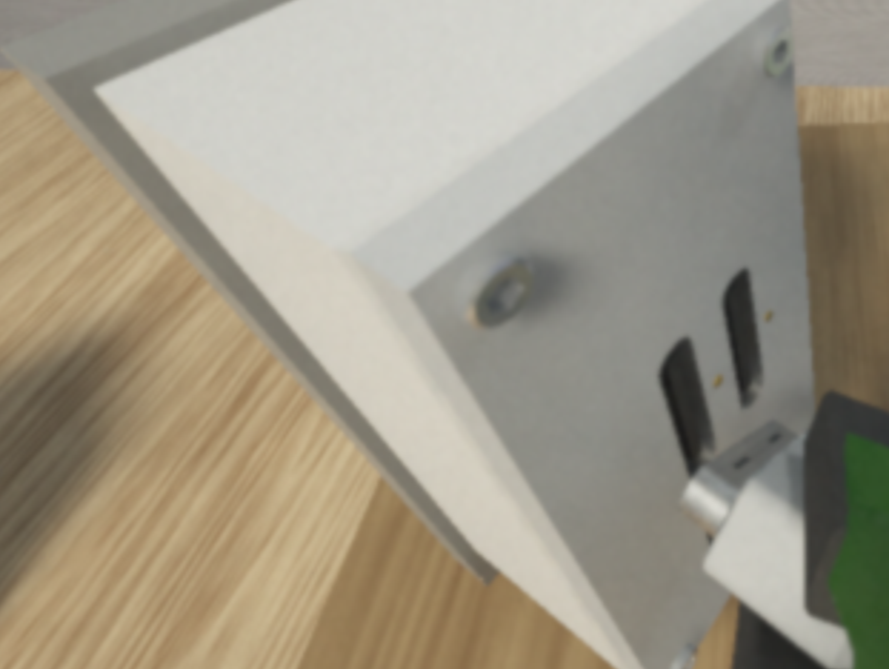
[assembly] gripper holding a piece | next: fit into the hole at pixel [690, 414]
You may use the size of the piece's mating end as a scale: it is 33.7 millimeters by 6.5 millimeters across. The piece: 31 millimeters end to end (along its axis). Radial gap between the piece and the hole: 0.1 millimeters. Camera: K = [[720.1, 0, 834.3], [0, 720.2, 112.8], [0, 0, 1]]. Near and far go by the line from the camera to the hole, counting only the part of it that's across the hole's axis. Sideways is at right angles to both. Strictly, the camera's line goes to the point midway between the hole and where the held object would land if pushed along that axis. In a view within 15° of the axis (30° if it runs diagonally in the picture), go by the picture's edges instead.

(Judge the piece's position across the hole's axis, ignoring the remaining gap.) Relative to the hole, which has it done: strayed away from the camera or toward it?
away
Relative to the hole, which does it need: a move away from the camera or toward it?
toward
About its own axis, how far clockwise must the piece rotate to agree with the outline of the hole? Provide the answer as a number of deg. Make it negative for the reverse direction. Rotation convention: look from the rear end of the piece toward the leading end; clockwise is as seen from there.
39
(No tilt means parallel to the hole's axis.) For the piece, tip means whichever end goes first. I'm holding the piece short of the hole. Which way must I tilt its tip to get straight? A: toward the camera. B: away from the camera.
B
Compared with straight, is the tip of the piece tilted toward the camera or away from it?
The tip is tilted 9° toward the camera.
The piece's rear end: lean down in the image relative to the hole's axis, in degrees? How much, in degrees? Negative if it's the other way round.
3
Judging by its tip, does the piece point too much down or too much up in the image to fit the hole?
up
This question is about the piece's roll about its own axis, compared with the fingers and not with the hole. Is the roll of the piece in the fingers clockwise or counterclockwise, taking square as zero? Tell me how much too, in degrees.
Clockwise, 8 degrees
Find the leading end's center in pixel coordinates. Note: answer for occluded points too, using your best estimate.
(732, 457)
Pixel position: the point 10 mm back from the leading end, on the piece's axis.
(788, 498)
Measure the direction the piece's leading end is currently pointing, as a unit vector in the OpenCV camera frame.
[-0.85, -0.44, 0.29]
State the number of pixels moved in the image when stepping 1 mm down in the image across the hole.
7.7
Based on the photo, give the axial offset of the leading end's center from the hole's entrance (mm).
6.4 mm
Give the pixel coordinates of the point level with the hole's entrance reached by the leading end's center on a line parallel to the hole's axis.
(697, 436)
